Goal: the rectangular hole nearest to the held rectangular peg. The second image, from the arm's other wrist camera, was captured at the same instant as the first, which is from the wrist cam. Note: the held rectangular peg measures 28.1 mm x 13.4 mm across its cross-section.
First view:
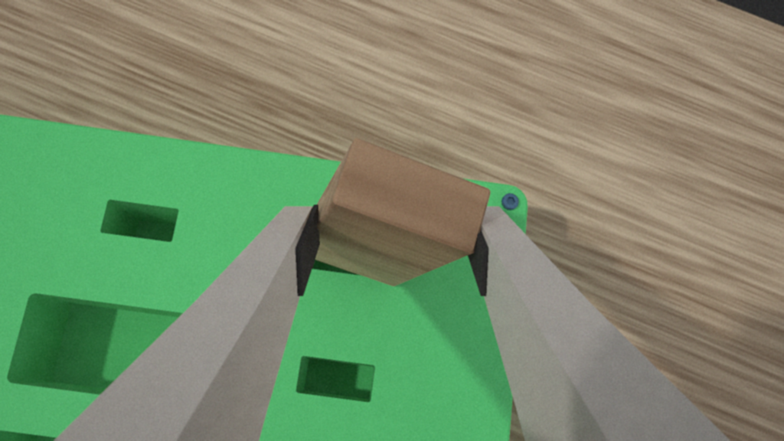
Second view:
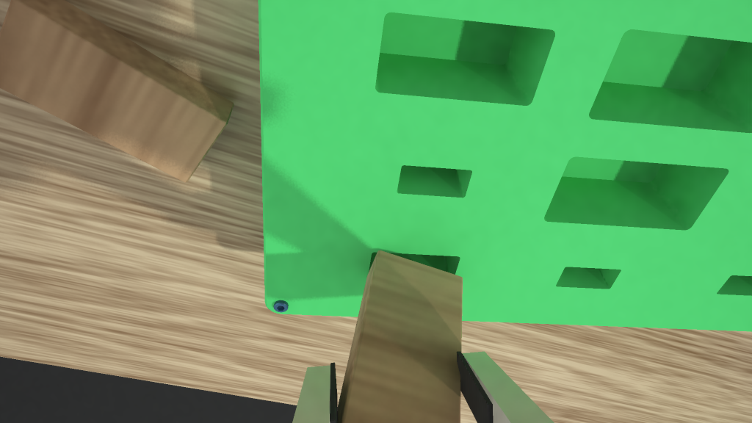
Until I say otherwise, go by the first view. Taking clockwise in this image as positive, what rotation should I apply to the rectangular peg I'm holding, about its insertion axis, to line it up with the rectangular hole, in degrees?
-10°

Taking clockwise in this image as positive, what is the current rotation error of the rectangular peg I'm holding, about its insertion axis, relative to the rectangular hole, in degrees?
+10°

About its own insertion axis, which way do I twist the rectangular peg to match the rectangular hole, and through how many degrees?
Counterclockwise, through 10 degrees.

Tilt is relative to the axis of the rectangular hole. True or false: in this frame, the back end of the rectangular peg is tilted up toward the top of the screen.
False

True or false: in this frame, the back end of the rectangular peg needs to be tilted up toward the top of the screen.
True

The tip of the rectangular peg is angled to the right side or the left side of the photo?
It is angled to the left side.

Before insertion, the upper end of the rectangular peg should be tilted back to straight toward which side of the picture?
Left

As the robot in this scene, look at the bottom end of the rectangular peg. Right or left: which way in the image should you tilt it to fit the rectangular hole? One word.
right

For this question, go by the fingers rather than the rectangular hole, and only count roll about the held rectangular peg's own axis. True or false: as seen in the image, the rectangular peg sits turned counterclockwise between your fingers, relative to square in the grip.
False

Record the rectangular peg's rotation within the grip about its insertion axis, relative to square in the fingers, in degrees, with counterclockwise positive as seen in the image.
-17°
